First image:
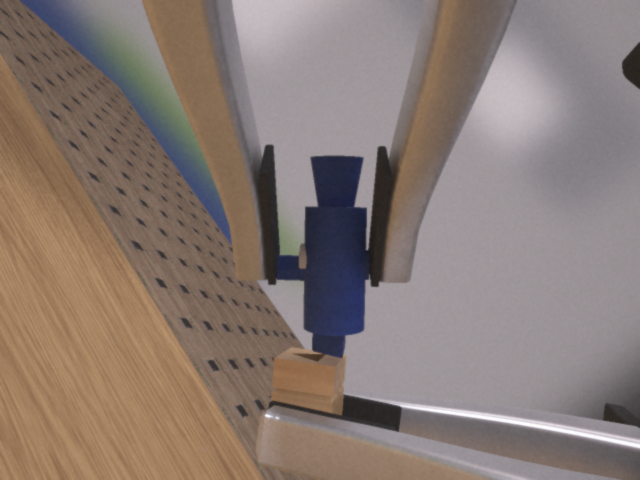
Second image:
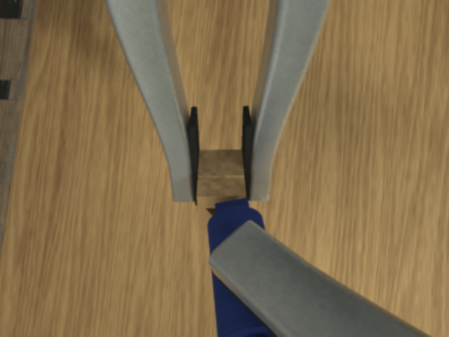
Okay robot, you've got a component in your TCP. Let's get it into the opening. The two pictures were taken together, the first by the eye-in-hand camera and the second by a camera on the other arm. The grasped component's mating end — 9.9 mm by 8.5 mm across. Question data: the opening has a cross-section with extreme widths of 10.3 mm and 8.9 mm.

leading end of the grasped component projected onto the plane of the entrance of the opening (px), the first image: x=332, y=362
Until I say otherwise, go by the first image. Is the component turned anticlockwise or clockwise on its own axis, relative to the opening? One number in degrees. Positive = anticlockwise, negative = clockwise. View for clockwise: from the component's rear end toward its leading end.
8
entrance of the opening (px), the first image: x=311, y=356
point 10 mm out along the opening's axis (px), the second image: x=222, y=240
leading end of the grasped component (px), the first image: x=333, y=352
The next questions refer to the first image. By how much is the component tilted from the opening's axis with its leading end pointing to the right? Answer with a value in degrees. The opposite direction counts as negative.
3
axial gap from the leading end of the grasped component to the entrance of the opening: 2.5 mm
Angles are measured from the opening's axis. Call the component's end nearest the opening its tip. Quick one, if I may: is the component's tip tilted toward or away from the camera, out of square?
Away
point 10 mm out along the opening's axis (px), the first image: x=314, y=320
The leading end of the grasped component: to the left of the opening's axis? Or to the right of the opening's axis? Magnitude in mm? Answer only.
5.7 mm right
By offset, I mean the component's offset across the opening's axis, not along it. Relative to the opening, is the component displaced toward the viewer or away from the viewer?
Toward the viewer
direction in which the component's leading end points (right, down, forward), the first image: [-0.02, 1.00, 0.07]
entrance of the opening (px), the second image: x=221, y=214
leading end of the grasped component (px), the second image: x=232, y=206
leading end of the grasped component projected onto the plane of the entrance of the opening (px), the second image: x=231, y=199
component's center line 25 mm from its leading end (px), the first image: x=335, y=258
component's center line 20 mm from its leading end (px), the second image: x=242, y=265
